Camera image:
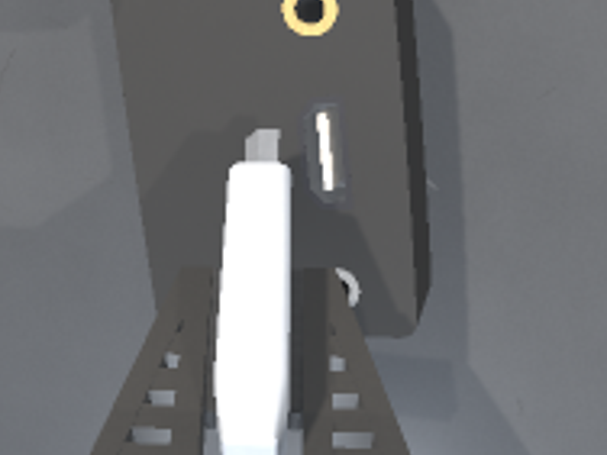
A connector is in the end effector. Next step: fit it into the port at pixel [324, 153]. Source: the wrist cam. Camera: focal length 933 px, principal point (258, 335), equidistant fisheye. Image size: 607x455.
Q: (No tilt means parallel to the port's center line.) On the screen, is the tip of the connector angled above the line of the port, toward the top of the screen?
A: Yes
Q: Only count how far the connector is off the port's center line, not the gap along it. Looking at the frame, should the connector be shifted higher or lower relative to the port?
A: Higher
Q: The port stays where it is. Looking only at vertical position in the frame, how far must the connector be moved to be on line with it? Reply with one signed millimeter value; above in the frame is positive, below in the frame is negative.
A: +1.0 mm
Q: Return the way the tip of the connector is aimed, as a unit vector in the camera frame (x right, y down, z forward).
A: [0.03, -0.81, 0.59]
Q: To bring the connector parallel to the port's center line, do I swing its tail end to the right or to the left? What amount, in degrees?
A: left, 13 degrees
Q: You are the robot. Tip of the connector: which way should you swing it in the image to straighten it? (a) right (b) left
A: a
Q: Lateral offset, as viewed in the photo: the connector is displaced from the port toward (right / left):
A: Left
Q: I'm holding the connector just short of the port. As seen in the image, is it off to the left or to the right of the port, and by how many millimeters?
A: To the left, 7.9 mm
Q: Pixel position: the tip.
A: (262, 164)
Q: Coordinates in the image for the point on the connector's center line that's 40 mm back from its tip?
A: (253, 404)
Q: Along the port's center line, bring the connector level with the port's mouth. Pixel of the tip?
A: (271, 156)
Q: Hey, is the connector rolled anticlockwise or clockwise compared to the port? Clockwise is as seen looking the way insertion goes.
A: clockwise
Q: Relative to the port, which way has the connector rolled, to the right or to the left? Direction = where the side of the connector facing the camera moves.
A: right
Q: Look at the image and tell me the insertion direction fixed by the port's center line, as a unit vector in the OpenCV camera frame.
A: [0.28, -0.39, 0.88]
